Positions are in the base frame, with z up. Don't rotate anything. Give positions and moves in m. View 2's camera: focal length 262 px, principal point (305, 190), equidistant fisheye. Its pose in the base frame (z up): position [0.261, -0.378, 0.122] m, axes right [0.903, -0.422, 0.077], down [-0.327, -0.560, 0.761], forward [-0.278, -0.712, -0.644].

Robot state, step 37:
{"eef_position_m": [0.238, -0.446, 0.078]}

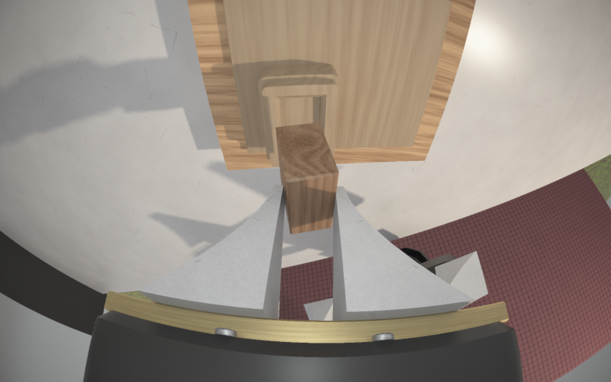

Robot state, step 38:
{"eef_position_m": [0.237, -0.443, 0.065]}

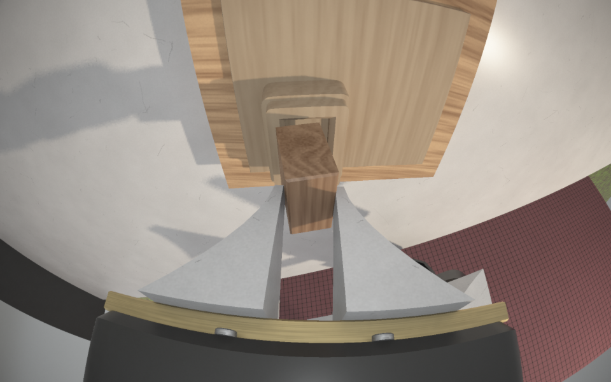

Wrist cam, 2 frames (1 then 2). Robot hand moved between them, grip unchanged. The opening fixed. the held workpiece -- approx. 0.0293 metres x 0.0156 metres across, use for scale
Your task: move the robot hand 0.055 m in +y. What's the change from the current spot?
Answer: [0.000, 0.055, 0.000]
